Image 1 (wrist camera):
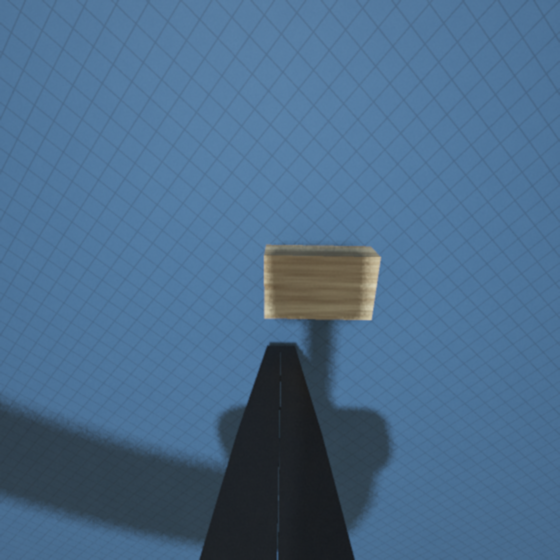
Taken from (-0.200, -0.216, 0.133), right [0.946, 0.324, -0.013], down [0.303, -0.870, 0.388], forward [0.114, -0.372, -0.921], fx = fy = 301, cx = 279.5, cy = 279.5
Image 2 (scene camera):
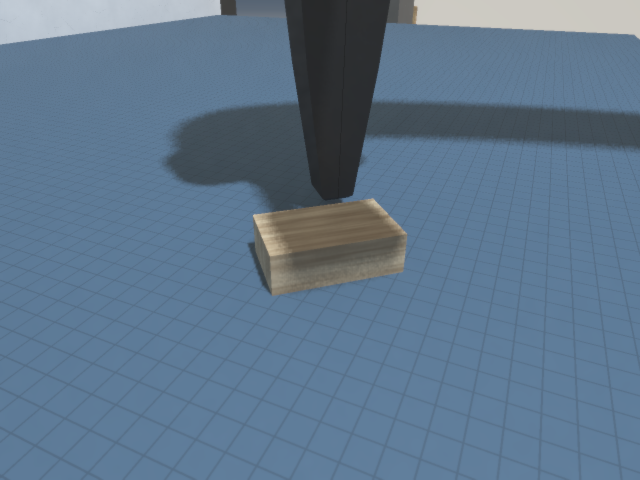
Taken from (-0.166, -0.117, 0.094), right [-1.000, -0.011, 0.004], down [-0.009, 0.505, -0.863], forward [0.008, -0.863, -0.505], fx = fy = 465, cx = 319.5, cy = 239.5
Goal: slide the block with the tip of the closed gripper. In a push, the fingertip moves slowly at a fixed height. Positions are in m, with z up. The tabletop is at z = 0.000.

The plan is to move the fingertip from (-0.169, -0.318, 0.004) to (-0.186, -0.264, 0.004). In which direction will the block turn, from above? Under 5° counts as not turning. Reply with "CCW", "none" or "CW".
CW
